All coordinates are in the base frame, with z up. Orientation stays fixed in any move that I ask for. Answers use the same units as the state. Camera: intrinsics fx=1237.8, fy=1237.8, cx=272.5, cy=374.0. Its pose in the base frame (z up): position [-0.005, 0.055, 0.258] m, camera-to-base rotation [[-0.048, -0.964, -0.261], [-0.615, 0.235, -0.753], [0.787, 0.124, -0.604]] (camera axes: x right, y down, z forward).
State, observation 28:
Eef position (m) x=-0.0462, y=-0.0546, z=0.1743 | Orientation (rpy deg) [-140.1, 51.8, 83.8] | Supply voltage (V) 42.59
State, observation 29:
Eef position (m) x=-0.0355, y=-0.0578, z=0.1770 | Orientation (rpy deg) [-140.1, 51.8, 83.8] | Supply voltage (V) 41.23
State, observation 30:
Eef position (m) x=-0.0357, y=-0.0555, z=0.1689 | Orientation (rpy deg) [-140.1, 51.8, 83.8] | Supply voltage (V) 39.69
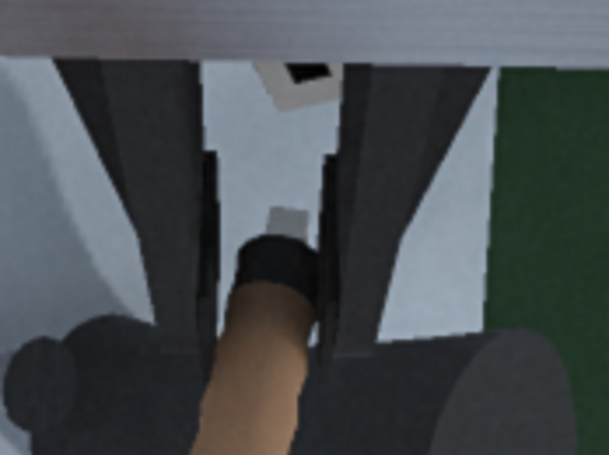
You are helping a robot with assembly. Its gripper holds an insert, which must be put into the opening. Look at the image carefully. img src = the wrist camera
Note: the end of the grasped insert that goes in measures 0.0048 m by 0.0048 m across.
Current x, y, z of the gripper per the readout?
x=-0.0357, y=-0.0555, z=0.1689
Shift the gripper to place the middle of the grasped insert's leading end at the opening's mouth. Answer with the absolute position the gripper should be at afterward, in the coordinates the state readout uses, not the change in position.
x=-0.0181, y=-0.0685, z=0.1626
